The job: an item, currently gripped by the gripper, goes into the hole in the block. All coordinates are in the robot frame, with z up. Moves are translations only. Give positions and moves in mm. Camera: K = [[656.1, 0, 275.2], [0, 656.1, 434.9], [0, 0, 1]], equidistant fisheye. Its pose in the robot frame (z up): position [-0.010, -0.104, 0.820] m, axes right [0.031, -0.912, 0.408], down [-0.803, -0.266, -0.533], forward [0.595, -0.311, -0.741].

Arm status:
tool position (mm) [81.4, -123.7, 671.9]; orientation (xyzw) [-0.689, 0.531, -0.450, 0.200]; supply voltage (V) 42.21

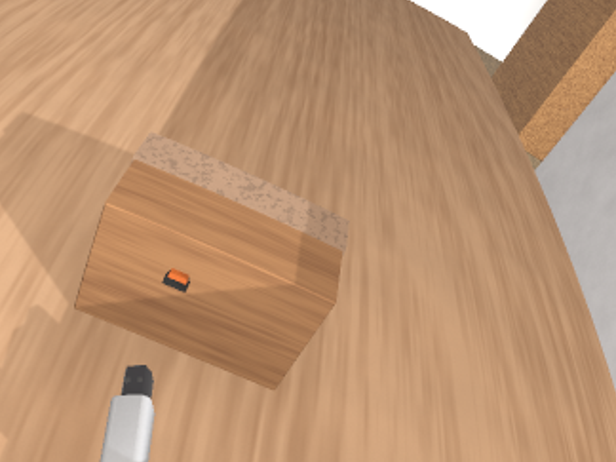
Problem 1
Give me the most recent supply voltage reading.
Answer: 42.21 V
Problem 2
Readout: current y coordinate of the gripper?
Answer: -123.7 mm
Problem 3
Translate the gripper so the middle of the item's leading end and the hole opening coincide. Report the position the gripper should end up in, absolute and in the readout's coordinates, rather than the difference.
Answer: [120.2, -128.6, 677.1]
